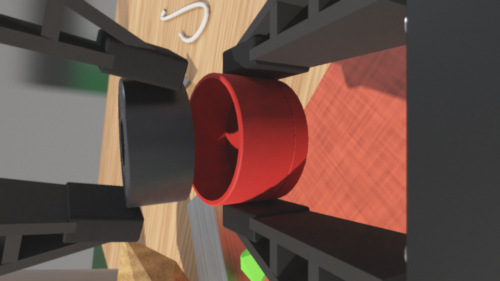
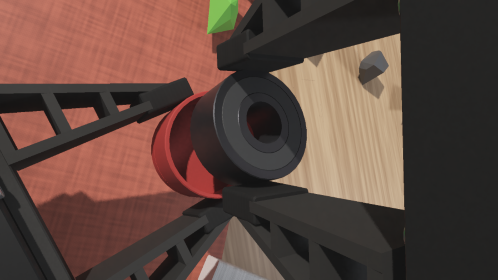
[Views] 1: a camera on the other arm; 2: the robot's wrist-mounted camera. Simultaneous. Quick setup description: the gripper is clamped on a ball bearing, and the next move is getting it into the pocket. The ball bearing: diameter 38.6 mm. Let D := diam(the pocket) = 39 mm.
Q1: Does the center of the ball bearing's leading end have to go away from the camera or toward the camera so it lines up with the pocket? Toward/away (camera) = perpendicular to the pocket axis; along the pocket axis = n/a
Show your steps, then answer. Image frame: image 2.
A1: Image 2: leading end at (237, 134), pocket at (219, 143)
Image 1: leading end at (179, 140), pocket at (207, 139)
Let g be the gap along the axis, d the offset away from image 2's camera, and s the offset downward in image 2
s ≈ -1.0 mm
In image 2 it looks 7.6 mm out along the axis: 0.4 g + 0.91 d + 0.01 s = 7.6
In image 1 it looks 9.1 mm out along the axis: 0.9 g + 0.43 d - 0.07 s = 9.1
Solving: g = 7.6 mm, d = 5.0 mm
Answer: Toward

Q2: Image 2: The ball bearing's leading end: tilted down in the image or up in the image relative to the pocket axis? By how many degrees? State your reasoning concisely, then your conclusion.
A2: Leading end at (237, 134)
10 mm back along its center line: (252, 127)
If it were straight, that would be at (250, 130)
The difference has a component of 2.1 px up in the image
At about 2.86 px/mm, that's 2.1 / 2.86 = 0.7 mm
Its rear end leans asin(0.7 / 10) = 4° that way, so its leading end points down in the image
Answer: 4° down

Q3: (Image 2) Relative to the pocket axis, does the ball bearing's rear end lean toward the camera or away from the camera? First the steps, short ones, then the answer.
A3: Leading end at (237, 134)
10 mm back along its center line: (252, 127)
If it were straight, that would be at (250, 130)
The difference has a component of 3.6 px away from the camera
At about 2.49 px/mm, that's 3.6 / 2.49 = 1.4 mm
Its rear end leans asin(1.4 / 10) = 8° that way, so its leading end points toward the camera
Answer: Away
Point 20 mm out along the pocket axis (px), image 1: (144, 139)
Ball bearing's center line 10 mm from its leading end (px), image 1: (146, 141)
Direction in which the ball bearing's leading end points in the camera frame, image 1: [0.92, -0.05, 0.39]
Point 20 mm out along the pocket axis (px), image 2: (242, 136)
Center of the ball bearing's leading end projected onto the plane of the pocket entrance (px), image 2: (229, 137)
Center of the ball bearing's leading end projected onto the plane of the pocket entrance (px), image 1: (201, 140)

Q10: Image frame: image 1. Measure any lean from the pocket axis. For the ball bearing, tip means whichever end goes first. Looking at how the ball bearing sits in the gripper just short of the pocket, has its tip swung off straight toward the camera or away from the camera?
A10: Its tip has swung 9° toward the camera.

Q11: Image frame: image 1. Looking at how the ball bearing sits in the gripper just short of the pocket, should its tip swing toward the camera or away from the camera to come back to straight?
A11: Its tip should swing 9° away from the camera.
